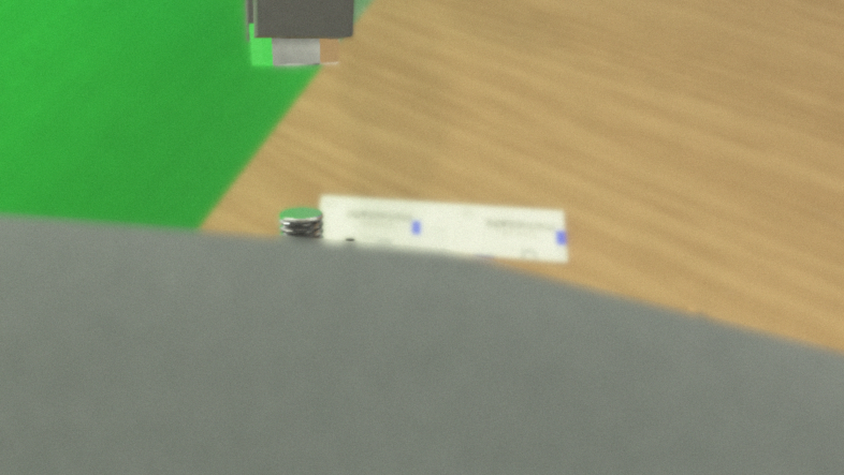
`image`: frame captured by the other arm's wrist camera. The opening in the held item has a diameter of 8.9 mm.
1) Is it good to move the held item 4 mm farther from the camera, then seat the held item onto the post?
Not yet. That move goes the wrong way. Move the held item 4 mm closer to the camera. Then slide it straight on.
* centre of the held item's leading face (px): (295, 65)
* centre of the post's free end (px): (301, 212)
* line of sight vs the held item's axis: 89°
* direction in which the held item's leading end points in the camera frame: [0.02, 0.97, 0.24]
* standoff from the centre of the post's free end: 25 mm
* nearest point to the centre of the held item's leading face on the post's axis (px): (298, 65)
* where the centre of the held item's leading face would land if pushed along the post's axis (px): (298, 205)
